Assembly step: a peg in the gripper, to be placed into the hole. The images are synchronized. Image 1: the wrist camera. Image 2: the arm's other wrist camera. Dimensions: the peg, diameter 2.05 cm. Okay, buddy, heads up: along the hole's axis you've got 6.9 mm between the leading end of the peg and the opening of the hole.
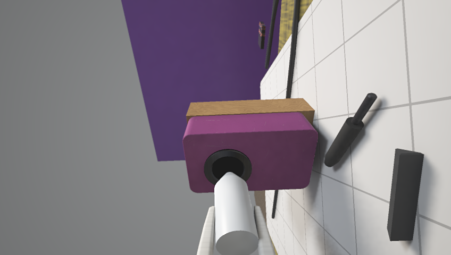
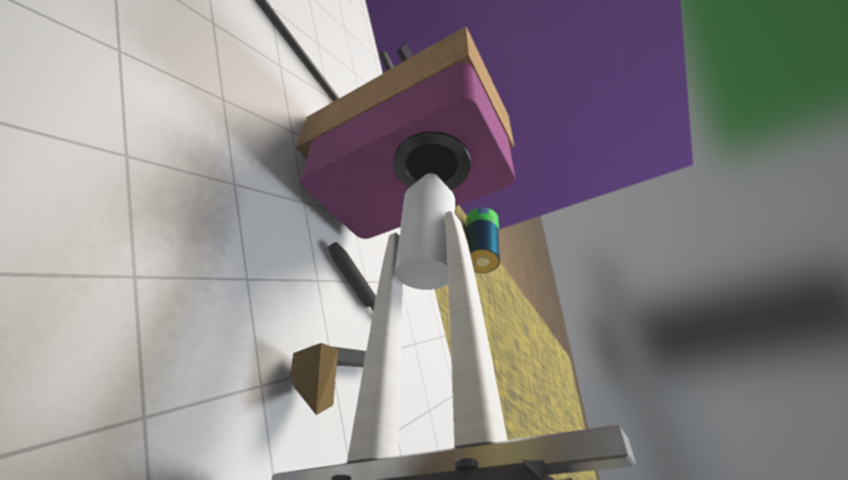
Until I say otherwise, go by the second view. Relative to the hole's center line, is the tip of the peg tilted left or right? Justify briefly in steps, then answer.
Tip at (430, 179)
30 mm back along its center line: (426, 233)
If it were straight, that would be at (429, 232)
The difference has a component of 3.1 px left
At about 2.62 px/mm, that's 3.1 / 2.62 = 1.2 mm
Its tail end leans asin(1.2 / 30) = 2° that way, so its tip points right
Final answer: Right

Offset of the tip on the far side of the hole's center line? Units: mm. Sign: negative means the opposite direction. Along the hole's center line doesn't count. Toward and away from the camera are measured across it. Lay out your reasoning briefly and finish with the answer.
The second view: tip at (430, 179), hole at (432, 166)
The first view: tip at (229, 175), hole at (227, 170)
Let g be the gap along the axis, d the offset away from the second view's camera, and s the offset to the right in the second view
s ≈ -0.4 mm
In the second view it looks 5.4 mm out along the axis: 0.64 g + 0.76 d = 5.4
In the first view it looks 3.7 mm out along the axis: 0.63 g - 0.67 d - 0.38 s = 3.7
Solving: g = 7.0 mm, d = 1.2 mm
Final answer: 1.2

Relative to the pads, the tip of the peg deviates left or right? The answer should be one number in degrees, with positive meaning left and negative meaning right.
-4
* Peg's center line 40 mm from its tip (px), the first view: (235, 228)
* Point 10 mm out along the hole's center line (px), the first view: (228, 180)
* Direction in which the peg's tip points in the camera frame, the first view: [-0.06, -0.46, 0.88]
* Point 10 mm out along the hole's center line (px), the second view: (431, 182)
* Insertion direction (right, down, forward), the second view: [0.02, -0.77, 0.64]
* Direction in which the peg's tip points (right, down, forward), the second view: [0.06, -0.79, 0.62]
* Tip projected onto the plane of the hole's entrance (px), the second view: (431, 168)
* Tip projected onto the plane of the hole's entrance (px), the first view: (229, 169)

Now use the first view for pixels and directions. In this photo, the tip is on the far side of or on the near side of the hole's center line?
Near side
